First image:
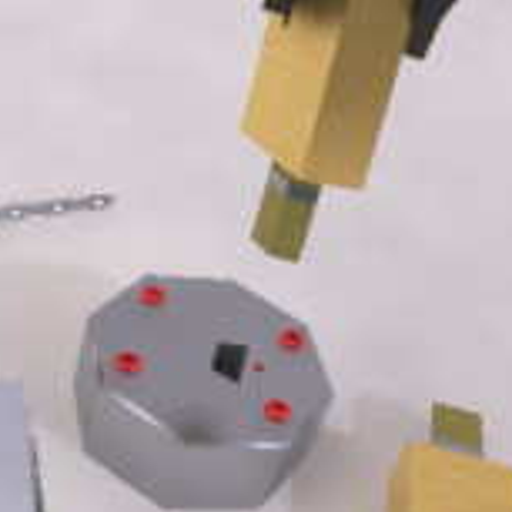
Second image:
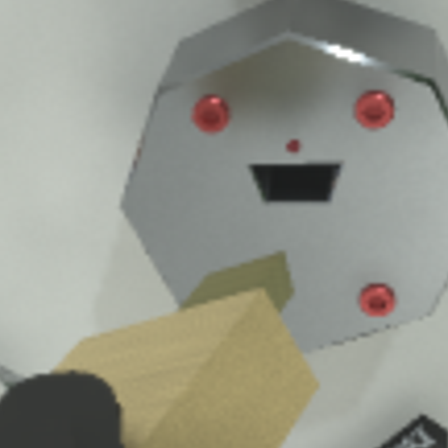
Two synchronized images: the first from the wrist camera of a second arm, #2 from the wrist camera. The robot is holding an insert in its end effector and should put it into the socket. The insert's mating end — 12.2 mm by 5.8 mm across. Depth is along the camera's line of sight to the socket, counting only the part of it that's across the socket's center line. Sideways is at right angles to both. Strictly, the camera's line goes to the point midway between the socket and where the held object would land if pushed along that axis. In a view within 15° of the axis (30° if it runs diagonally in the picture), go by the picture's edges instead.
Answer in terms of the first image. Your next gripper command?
Swing the insert's tail end 16° towards the camera, pivoting on its tip. Roll it 27° clockwise, as seen from its tail end. Shift the insert 0.8 mm left and 2.2 mm towards the camera. Then guide it straight in.
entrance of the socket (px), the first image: [229, 359]
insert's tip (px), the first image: [271, 248]
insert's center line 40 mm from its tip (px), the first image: [329, 45]
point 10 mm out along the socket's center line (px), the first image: [242, 322]
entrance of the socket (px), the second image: [296, 184]
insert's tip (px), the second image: [257, 279]
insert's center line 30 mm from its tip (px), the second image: [146, 421]
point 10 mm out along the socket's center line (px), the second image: [289, 218]
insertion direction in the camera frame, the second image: [0.25, -0.53, 0.81]
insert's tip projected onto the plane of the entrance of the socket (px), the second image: [280, 179]
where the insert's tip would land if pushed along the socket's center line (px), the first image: [235, 353]
